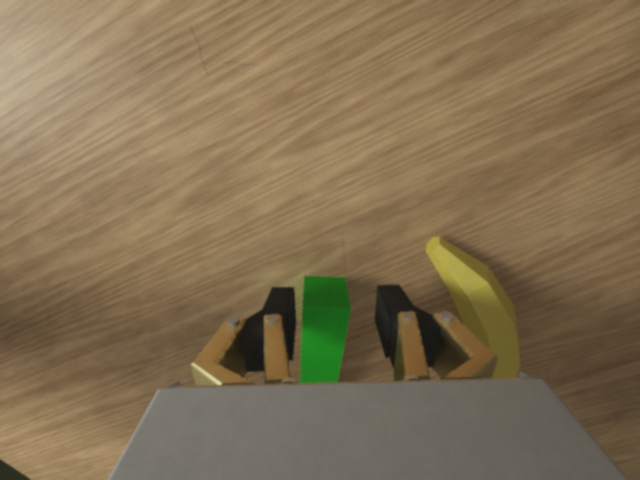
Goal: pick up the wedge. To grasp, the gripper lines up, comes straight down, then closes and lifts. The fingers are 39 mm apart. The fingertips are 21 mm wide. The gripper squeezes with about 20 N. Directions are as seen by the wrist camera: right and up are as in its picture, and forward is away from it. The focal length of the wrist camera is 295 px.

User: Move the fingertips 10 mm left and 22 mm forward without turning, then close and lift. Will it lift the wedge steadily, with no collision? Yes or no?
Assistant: Yes

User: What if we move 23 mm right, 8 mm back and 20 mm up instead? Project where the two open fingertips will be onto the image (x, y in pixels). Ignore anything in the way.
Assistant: (344, 265) and (429, 263)

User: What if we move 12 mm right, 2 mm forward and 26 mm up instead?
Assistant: (320, 251) and (399, 249)
